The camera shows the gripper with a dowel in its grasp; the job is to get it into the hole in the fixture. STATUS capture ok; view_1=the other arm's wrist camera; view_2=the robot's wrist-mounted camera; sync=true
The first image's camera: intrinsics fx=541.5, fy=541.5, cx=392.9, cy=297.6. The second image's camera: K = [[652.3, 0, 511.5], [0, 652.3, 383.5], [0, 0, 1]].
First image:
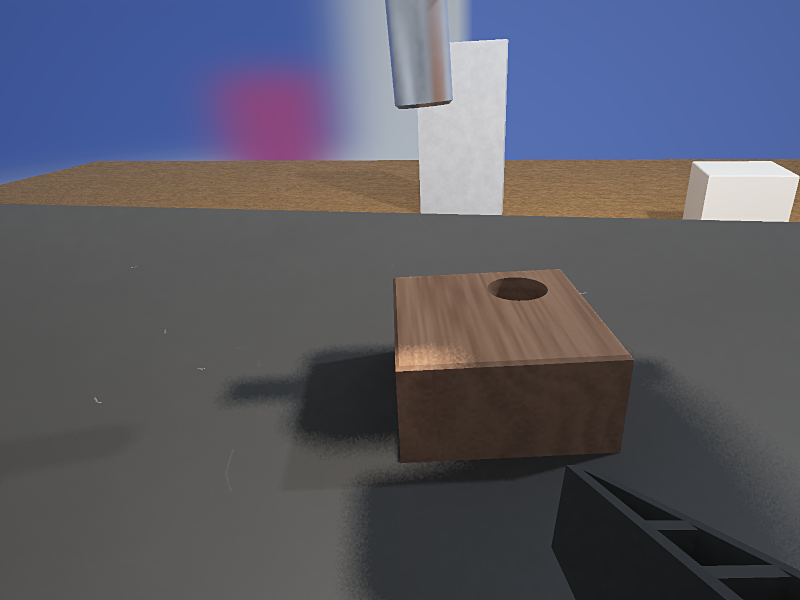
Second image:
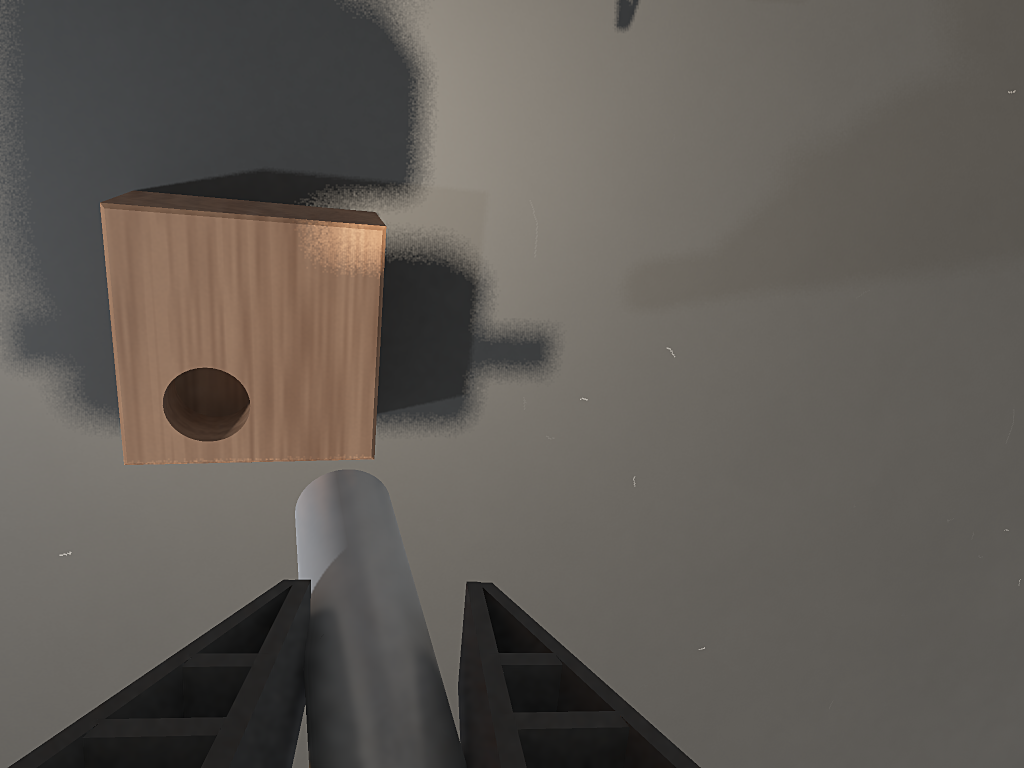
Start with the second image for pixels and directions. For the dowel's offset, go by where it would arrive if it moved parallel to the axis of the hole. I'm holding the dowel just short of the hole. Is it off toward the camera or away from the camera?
It's off toward the camera.

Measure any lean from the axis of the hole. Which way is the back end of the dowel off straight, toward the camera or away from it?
Away from the camera, by 2°.

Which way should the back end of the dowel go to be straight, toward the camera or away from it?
Toward the camera, by 2°.

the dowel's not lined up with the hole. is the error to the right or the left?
to the right

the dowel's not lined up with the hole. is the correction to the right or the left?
to the left

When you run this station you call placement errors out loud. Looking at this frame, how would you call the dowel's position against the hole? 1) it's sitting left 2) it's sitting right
2

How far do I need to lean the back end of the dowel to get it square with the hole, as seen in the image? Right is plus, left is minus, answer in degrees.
-3°

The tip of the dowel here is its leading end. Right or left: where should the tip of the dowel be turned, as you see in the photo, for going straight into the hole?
right
